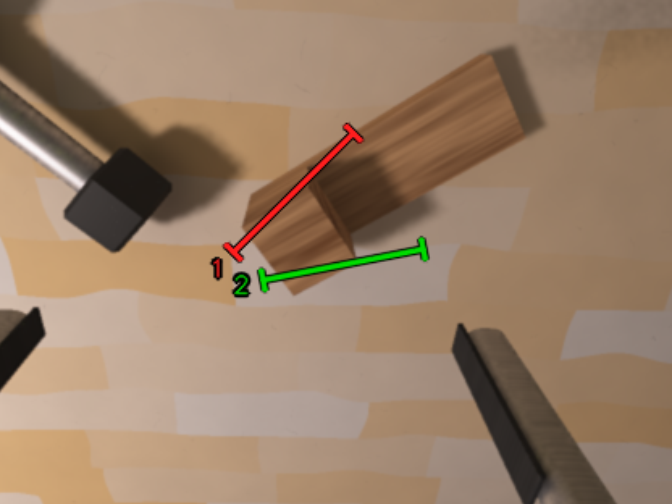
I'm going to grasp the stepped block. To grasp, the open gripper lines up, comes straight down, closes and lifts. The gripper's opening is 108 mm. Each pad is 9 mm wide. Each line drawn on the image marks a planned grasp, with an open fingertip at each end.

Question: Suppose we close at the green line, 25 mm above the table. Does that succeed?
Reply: No.
